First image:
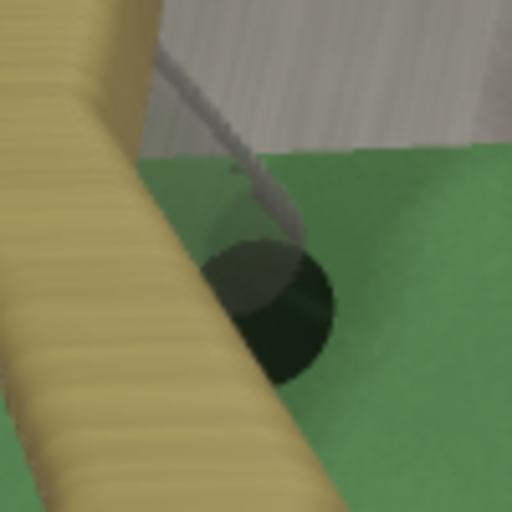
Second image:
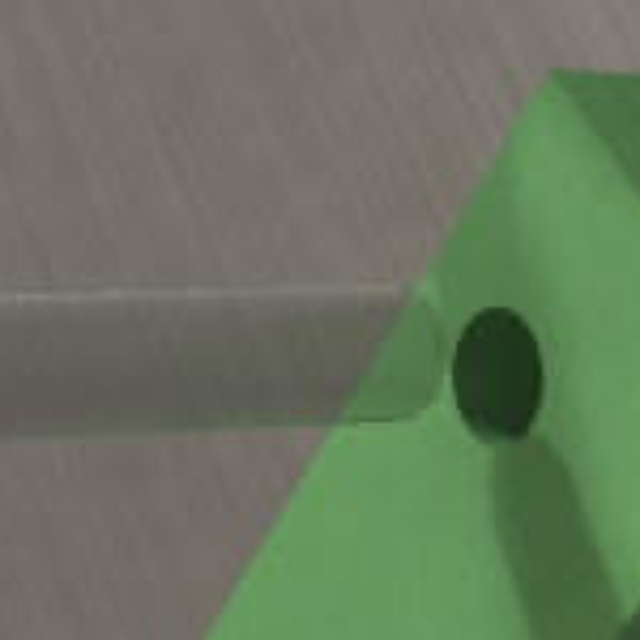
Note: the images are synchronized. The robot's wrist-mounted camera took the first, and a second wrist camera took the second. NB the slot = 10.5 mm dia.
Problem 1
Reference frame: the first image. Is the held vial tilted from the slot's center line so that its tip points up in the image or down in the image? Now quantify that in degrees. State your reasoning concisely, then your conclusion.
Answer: Tip at [235, 247]
20 mm back along its center line: [158, 166]
If it were straight, that would be at [164, 166]
The difference has a component of 0.2 px down in the image
At about 15.86 px/mm, that's 0.2 / 15.86 = 0.0 mm
Its back end leans asin(0.0 / 20) = 0° that way
Answer: 0°

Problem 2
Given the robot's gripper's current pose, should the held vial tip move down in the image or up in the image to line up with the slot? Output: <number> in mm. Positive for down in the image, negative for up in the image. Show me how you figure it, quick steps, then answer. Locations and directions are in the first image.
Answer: Tip at [235, 247], slot at [257, 314]
Gap along the axis ≈ 6.4 mm
Pushed straight in, it lands at [255, 271]
Its miss has a component of 42.9 px up in the image
Scale that way ≈ 14.5 px/mm
Offset = 42.9 / 14.5 = 3.0 mm
Answer: 3.0

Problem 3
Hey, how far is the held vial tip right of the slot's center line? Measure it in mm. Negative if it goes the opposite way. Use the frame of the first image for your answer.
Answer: -0.4

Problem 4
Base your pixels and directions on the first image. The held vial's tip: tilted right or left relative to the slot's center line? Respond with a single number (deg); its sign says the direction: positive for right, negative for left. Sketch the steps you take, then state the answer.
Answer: Tip at [235, 247]
20 mm back along its center line: [158, 166]
If it were straight, that would be at [164, 166]
The difference has a component of 5.6 px left
At about 16.23 px/mm, that's 5.6 / 16.23 = 0.3 mm
Its back end leans asin(0.3 / 20) = 1° that way, so its tip points right
Answer: 1
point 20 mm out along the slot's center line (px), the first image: [190, 240]
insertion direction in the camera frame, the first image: [0.02, 0.38, 0.93]
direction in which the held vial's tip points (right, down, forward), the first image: [0.03, 0.38, 0.93]
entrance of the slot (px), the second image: [496, 377]
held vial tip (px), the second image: [408, 352]
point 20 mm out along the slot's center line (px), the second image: [275, 384]
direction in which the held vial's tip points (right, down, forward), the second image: [0.79, -0.01, 0.61]
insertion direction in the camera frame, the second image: [0.78, 0.00, 0.62]
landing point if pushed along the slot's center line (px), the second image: [476, 351]

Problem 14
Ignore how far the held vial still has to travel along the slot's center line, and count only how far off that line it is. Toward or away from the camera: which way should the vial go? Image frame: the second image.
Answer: Toward the camera
